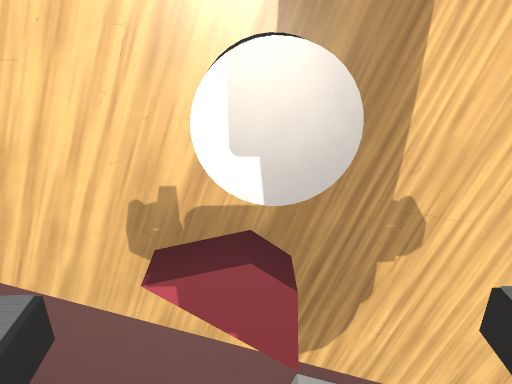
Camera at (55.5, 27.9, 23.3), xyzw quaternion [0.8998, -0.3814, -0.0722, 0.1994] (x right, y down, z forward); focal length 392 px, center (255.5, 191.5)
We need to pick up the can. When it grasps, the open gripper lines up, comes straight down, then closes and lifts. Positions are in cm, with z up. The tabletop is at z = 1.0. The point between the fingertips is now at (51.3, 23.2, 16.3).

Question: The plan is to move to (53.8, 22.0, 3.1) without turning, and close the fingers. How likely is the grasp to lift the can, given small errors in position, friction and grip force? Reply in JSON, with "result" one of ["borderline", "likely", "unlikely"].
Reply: {"result": "unlikely"}

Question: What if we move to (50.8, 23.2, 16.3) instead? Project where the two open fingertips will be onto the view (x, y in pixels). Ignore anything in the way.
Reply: (37, 329) and (465, 321)

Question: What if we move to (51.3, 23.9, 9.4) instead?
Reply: (116, 179) and (375, 176)
